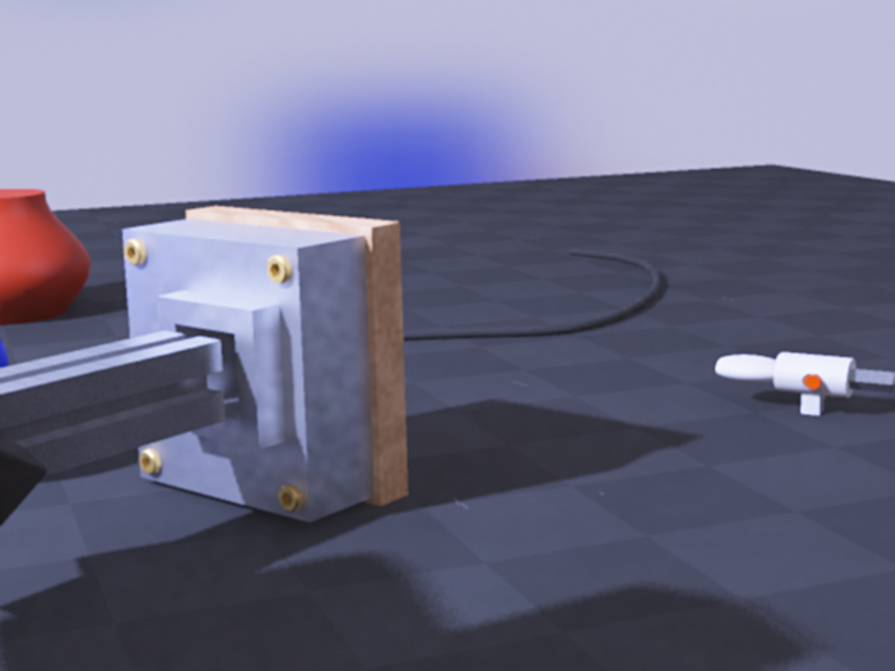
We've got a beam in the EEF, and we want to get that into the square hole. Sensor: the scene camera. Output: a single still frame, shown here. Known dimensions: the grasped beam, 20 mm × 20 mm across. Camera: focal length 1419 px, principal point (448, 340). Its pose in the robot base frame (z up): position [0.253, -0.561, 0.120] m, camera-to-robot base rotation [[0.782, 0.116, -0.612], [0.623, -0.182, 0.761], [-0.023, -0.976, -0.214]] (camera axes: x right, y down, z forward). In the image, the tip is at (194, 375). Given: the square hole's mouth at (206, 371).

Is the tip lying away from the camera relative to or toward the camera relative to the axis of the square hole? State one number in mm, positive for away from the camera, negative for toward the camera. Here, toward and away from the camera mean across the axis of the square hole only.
0.1
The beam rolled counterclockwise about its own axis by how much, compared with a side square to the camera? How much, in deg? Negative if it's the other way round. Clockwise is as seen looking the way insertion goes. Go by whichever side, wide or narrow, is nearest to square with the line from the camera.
-17
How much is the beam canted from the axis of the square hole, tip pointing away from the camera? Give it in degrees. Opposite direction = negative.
0
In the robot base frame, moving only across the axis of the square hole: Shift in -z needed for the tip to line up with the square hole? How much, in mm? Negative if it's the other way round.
-0.2
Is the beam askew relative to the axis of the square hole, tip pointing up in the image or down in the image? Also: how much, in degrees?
0°
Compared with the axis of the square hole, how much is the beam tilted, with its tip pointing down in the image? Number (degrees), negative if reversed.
0
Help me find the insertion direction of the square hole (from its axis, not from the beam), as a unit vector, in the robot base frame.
[0.00, 1.00, 0.00]
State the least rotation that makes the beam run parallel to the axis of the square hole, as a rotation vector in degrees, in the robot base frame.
[0, 0, 0]
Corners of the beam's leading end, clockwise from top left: (164, 330), (220, 340), (225, 421), (170, 409)
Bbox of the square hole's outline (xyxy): [174, 323, 239, 420]
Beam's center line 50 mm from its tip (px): (19, 421)
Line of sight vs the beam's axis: 51°
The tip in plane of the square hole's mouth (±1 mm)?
No
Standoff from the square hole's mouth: 4.0 mm
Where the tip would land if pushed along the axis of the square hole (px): (206, 372)
